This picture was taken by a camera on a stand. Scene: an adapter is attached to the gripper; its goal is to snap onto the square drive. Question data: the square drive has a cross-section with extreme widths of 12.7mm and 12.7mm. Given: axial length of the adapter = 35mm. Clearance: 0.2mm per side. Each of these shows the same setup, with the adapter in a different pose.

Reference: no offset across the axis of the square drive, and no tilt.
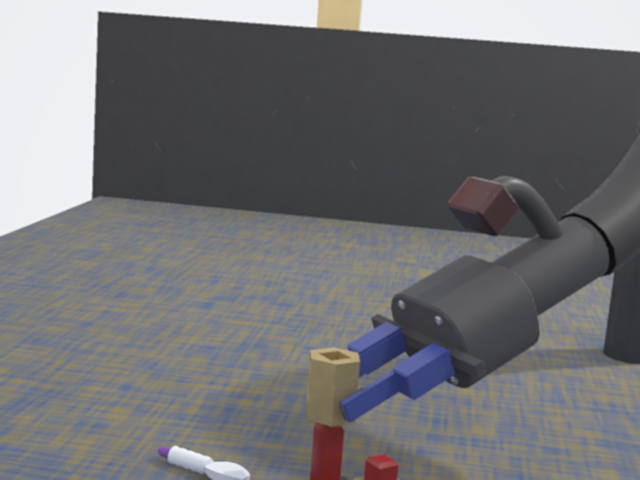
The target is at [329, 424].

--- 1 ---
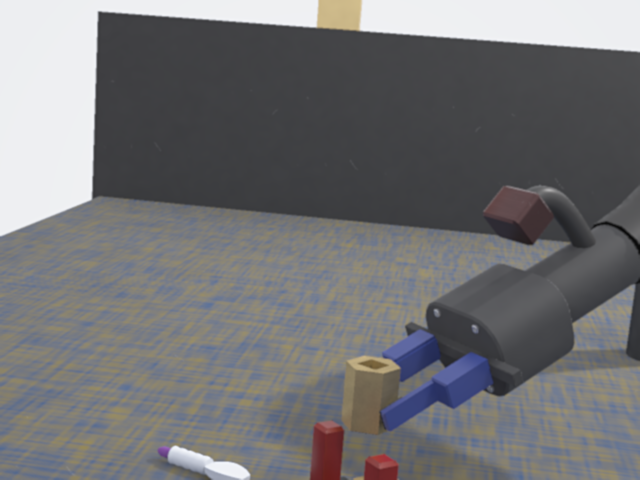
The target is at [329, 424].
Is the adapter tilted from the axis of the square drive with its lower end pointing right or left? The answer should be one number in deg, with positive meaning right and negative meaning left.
0
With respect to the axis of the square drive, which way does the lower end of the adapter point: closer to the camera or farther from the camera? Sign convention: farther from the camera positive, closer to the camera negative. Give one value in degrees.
0
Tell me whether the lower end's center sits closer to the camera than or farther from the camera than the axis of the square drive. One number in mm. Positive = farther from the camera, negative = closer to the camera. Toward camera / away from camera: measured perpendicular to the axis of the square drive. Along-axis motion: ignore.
4.0

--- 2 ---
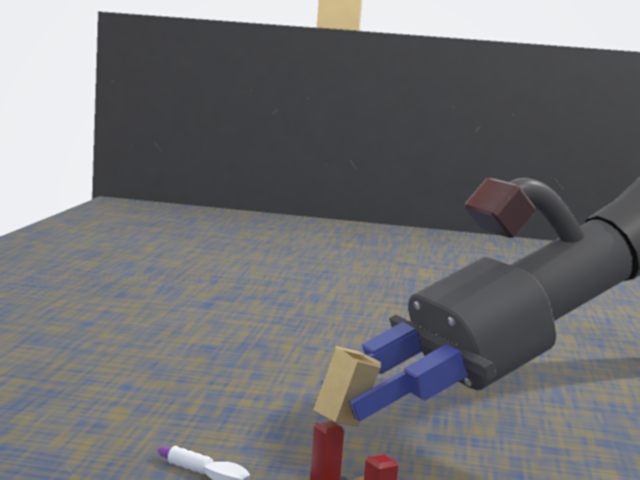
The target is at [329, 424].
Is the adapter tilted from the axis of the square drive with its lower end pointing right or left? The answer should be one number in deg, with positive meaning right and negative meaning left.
-15
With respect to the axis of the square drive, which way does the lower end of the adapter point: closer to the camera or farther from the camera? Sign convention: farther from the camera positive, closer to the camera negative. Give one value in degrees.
-6
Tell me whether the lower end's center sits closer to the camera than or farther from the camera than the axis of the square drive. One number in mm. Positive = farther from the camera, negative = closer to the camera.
2.2

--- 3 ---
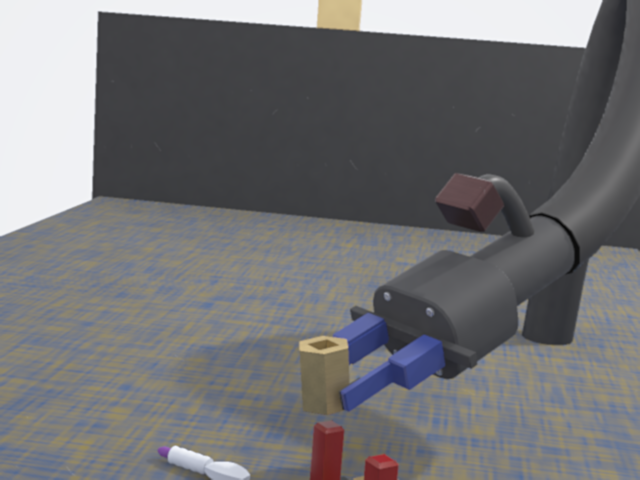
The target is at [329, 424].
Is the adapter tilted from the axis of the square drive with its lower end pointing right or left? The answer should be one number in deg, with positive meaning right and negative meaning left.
7
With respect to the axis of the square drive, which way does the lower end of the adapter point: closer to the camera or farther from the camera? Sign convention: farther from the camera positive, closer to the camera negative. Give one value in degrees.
2
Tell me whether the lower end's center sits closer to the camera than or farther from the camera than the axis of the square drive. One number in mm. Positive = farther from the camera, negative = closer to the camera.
3.9

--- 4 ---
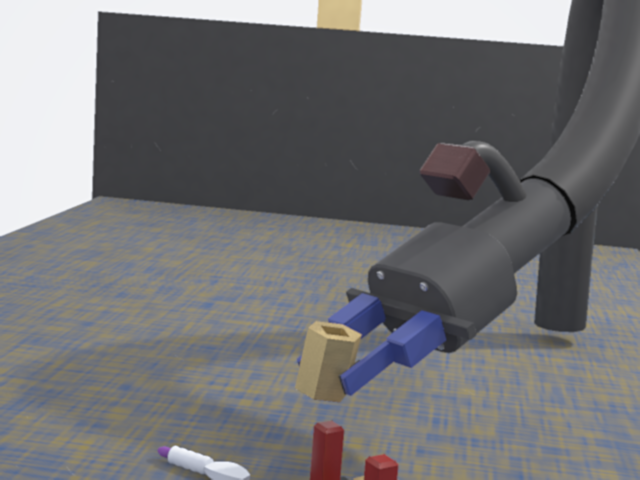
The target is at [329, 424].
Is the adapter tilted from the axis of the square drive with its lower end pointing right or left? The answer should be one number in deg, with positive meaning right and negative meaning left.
-8
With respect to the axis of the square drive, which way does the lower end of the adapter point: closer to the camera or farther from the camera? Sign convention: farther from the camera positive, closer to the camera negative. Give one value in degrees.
2
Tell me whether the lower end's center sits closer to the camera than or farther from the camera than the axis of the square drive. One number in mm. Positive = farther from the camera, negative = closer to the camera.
-3.6

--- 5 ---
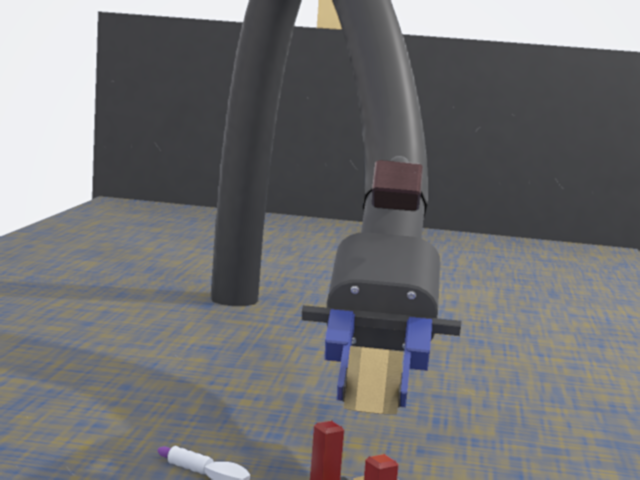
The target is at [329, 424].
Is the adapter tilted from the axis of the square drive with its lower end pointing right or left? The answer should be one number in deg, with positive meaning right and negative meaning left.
-1
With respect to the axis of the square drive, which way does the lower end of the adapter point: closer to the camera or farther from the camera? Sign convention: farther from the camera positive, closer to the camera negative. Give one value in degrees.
-18
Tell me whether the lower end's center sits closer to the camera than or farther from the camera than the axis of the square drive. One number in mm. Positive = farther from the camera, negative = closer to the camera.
14.2

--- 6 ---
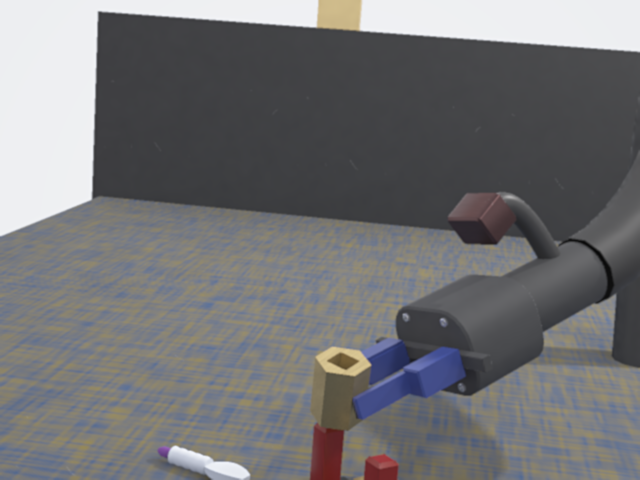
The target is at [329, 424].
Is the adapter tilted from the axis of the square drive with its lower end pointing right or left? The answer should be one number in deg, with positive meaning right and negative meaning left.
-1
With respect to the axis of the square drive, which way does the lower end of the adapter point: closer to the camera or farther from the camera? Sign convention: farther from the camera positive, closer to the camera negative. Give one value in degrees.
14
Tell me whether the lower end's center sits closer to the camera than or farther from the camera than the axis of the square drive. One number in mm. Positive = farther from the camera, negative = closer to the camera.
-0.6

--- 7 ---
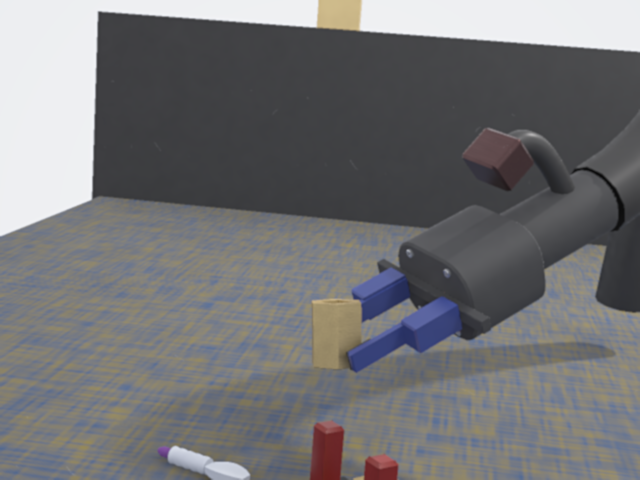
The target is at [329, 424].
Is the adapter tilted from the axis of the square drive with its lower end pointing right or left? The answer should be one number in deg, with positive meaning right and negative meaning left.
5
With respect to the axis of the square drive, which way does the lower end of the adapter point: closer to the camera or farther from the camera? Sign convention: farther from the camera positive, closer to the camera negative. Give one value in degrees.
-8
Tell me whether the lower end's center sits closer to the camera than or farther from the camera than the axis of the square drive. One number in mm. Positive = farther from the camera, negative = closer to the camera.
6.7
